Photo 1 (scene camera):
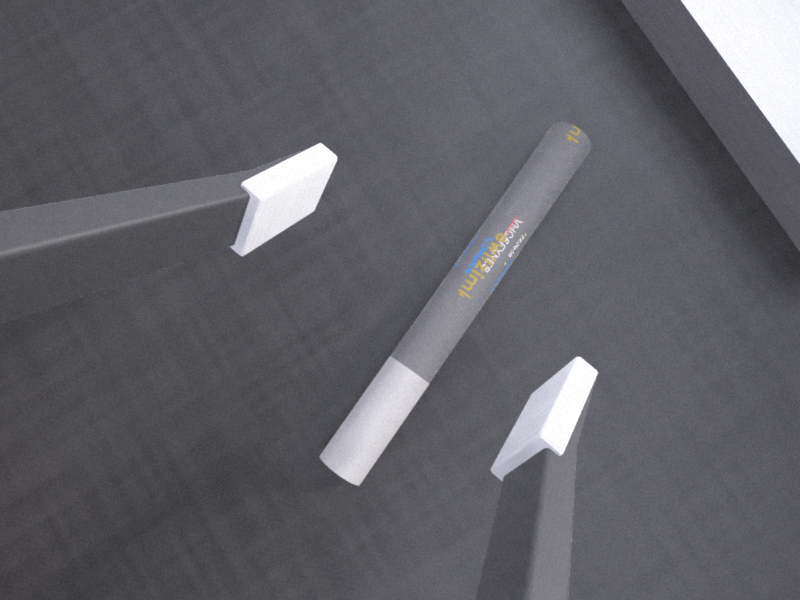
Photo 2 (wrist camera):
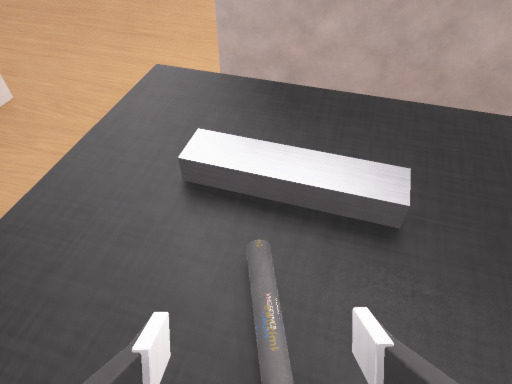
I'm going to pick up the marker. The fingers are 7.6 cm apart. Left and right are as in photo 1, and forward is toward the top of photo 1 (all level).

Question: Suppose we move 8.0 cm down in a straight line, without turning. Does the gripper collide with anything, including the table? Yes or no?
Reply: Yes
